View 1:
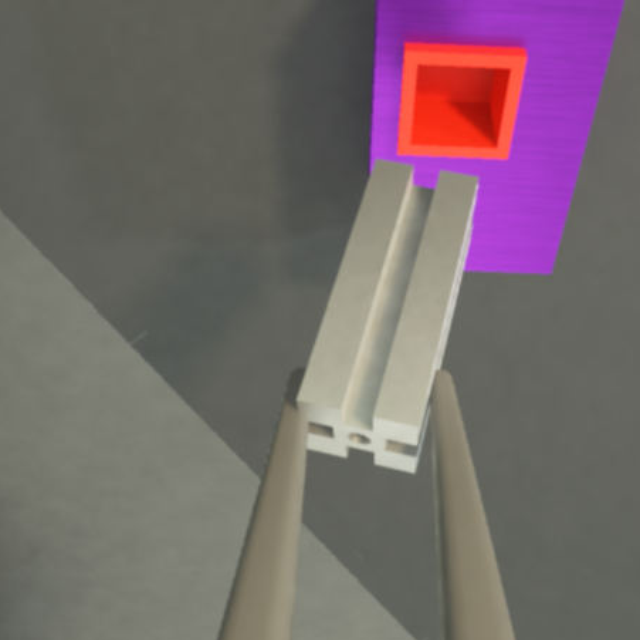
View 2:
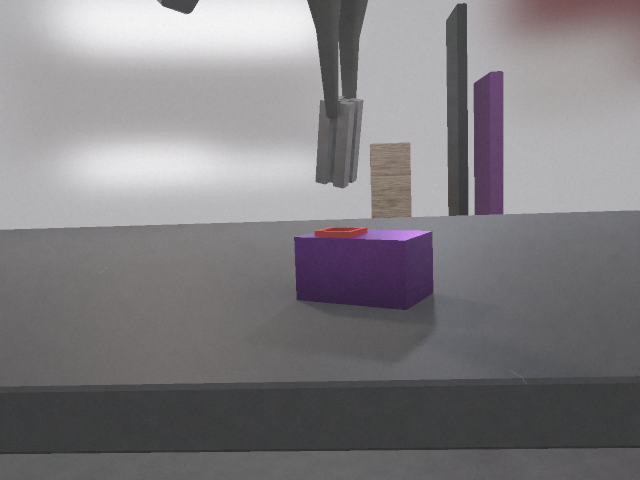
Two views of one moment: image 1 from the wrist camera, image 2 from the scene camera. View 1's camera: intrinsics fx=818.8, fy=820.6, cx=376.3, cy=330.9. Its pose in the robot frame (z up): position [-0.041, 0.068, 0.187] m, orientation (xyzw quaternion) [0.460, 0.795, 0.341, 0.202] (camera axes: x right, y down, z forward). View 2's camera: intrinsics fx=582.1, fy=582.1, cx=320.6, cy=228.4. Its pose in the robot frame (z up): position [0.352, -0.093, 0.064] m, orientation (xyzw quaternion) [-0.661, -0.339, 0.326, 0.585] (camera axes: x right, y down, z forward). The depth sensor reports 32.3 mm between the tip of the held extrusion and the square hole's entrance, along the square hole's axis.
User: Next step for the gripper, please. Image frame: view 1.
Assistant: Swing the held extrusion's back end 15.1° right and 11.1° toward the camera, pivoting on its leading end. Shift the held extrusion 8.8 mm right. Then slide it straight in.
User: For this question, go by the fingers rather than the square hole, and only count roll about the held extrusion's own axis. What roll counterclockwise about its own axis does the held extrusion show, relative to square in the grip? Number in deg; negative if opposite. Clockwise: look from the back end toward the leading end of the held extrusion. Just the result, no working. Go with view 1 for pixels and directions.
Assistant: 1.5
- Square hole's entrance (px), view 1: [458, 108]
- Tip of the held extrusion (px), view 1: [425, 201]
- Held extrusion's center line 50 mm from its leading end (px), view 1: [362, 424]
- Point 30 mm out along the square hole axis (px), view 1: [468, 188]
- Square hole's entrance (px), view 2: [341, 229]
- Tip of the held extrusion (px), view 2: [336, 181]
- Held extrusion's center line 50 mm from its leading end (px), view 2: [341, 104]
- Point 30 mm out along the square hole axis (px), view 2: [339, 184]
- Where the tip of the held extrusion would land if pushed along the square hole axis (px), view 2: [337, 230]
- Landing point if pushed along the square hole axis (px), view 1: [420, 113]
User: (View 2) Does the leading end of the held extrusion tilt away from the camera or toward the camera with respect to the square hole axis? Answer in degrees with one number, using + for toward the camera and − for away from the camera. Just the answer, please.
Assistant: -17.8
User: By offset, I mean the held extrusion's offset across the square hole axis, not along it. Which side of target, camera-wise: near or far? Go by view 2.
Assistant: Near.
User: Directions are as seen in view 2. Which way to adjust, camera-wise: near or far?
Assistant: Far.
